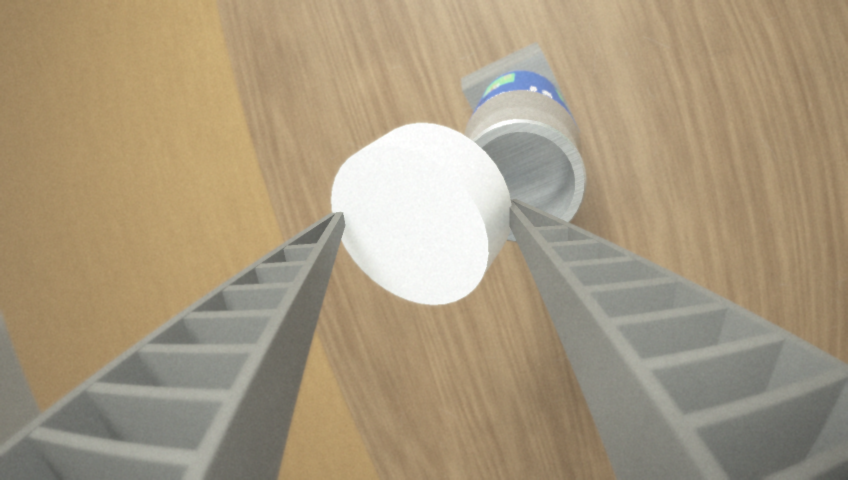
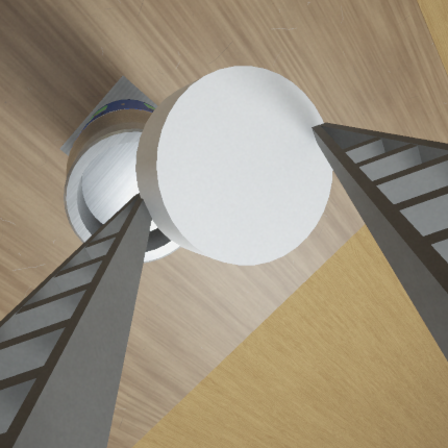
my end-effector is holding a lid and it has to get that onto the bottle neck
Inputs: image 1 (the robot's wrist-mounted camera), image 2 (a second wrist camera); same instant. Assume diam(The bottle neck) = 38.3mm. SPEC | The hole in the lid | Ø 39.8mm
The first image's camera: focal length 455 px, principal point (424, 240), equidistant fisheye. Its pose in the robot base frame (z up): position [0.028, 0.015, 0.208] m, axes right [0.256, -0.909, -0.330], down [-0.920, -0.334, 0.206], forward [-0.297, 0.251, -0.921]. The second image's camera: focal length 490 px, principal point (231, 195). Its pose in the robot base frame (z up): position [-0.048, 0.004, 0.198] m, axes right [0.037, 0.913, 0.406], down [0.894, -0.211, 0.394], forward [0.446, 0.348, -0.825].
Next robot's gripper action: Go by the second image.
Tilt the lid's back end 14 degrees left and 11 degrees down in the image, pivoting on its leading end. Shift the lid 21.3 mm left and 9.7 mm down in the image. Then slide it straight on.
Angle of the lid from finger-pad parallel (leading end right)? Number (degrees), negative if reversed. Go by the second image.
-30
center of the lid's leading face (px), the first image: (434, 201)
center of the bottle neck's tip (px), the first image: (521, 184)
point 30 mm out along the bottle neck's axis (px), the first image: (520, 229)
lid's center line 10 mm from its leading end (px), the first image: (417, 218)
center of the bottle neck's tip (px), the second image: (136, 199)
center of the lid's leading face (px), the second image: (220, 168)
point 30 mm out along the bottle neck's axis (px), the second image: (140, 232)
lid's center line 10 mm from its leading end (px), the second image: (238, 167)
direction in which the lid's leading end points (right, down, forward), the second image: [-0.44, -0.02, 0.90]
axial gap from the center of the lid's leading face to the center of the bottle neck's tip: 11.2 mm
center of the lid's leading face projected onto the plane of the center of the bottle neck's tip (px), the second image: (213, 161)
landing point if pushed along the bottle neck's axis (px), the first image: (441, 186)
